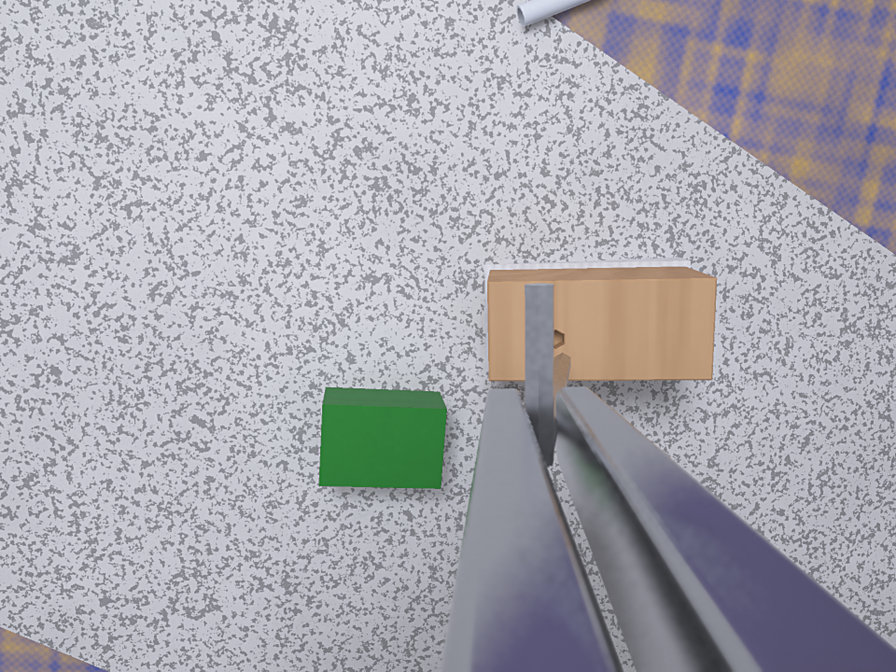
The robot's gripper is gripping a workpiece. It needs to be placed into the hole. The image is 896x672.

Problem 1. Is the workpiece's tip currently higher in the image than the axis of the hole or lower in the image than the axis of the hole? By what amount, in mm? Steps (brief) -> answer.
Tip at (562, 361), hole at (555, 339)
Gap along the axis ≈ 23.3 mm
Pushed straight in, it lands at (555, 342)
Its miss has a component of 2.7 px toward the bottom of the picture
Scale that way ≈ 3.56 px/mm
Offset = 2.7 / 3.56 = 0.8 mm
=> 0.8 mm lower

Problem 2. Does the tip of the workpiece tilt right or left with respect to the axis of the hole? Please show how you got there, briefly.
Tip at (562, 361)
50 mm back along its center line: (548, 414)
If it were straight, that would be at (586, 427)
The difference has a component of 37.9 px left
At about 5.87 px/mm, that's 37.9 / 5.87 = 6.5 mm
Its tail end leans asin(6.5 / 50) = 7° that way, so its tip points right
=> Right

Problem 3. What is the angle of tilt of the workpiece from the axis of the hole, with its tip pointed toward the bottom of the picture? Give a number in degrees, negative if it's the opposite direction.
2

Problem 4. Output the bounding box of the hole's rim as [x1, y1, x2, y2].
[547, 330, 564, 348]

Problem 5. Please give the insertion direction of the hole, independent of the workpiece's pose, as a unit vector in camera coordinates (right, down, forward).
[0.09, -0.19, 0.98]

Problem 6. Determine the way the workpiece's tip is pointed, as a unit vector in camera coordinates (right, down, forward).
[0.22, -0.14, 0.97]
